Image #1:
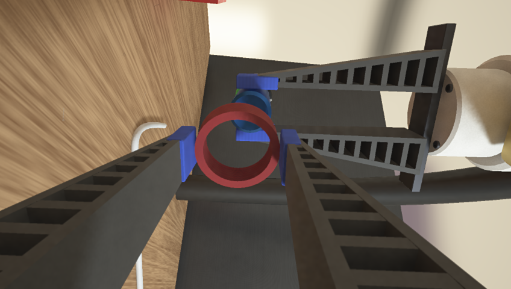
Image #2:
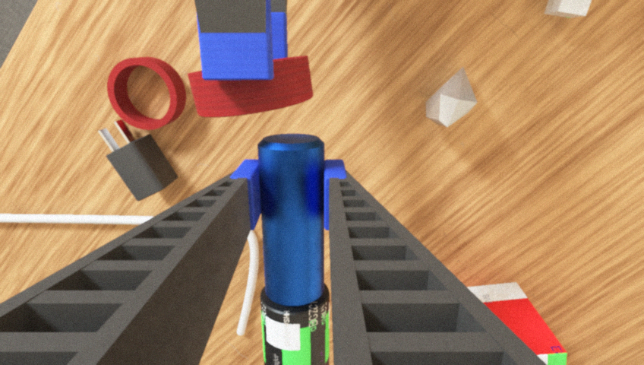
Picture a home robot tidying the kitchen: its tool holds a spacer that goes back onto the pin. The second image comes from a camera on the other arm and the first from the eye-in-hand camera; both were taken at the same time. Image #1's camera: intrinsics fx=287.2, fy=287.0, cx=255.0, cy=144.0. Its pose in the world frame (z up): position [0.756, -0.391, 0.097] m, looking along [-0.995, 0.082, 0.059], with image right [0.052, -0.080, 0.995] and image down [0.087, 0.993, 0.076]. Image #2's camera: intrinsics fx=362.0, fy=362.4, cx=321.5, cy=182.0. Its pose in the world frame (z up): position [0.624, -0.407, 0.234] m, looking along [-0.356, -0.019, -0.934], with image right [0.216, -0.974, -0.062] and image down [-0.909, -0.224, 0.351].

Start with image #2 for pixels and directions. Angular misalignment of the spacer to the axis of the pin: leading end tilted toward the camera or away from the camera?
Away
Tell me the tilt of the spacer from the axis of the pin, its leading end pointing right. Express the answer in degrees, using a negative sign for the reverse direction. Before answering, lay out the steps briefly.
Leading end at (256, 104)
10 mm back along its center line: (251, 77)
If it were straight, that would be at (255, 76)
The difference has a component of 3.9 px left
At about 2.75 px/mm, that's 3.9 / 2.75 = 1.4 mm
Its rear end leans asin(1.4 / 10) = 8° that way, so its leading end points right
Answer: 8
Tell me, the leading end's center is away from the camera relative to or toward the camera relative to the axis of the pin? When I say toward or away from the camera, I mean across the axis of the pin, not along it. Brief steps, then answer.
Leading end at (256, 104), pin at (291, 138)
Gap along the axis ≈ 11.9 mm
Pushed straight on, it lands at (258, 135)
Its miss has a component of 3.4 px away from the camera
Scale that way ≈ 0.46 px/mm
Offset = 3.4 / 0.46 = 7.4 mm
Answer: Away
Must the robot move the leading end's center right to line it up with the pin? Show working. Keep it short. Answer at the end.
Leading end at (256, 104), pin at (291, 138)
Gap along the axis ≈ 11.9 mm
Pushed straight on, it lands at (258, 135)
Its miss has a component of 32.6 px left
Scale that way ≈ 2.65 px/mm
Offset = 32.6 / 2.65 = 12.3 mm
Answer: Yes
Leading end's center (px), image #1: (238, 140)
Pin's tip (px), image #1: (250, 113)
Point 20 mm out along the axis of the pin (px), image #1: (248, 120)
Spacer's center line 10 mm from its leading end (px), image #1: (237, 148)
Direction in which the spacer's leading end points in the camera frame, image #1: [-0.04, -0.42, 0.90]
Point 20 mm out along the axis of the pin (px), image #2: (289, 82)
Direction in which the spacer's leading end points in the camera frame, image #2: [0.13, 0.92, 0.36]
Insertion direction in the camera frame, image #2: [0.00, 0.96, 0.30]
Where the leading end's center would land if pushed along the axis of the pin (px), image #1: (239, 134)
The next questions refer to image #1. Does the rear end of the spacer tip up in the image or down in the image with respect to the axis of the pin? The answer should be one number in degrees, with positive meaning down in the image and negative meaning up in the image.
8
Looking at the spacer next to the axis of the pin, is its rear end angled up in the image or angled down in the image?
Down
